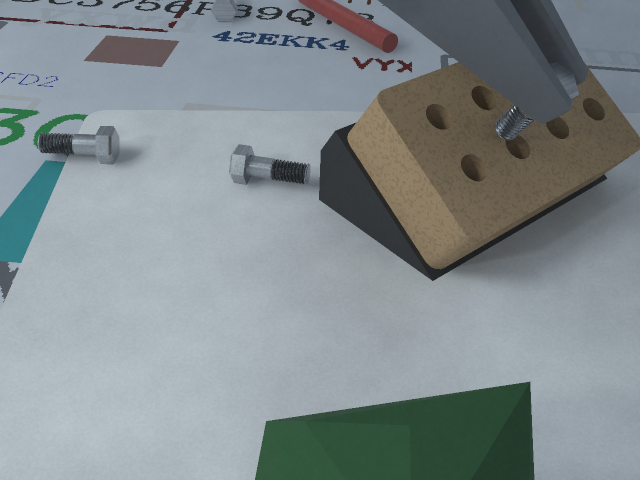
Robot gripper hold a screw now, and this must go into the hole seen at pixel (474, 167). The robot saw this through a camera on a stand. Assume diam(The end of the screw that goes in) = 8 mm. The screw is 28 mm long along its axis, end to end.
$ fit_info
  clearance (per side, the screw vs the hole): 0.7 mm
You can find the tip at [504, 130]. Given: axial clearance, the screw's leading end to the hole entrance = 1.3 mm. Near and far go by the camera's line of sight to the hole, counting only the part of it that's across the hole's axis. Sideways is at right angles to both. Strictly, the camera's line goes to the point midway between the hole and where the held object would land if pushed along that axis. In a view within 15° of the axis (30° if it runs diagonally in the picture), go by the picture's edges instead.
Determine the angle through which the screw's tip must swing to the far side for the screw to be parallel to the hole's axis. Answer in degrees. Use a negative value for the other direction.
0
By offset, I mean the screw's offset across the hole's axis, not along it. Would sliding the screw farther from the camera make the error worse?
Yes
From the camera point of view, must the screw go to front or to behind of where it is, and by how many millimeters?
To front, 19.8 mm
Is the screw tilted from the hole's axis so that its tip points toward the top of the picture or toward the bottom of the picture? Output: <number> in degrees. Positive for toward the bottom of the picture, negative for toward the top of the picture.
0
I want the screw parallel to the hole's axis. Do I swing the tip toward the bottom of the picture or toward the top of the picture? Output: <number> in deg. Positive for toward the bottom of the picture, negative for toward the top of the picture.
0
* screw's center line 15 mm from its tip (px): [533, 104]
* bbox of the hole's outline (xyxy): [460, 154, 487, 181]
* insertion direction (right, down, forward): [-0.37, 0.41, 0.83]
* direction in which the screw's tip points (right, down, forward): [-0.37, 0.41, 0.83]
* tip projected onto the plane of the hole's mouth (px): [501, 132]
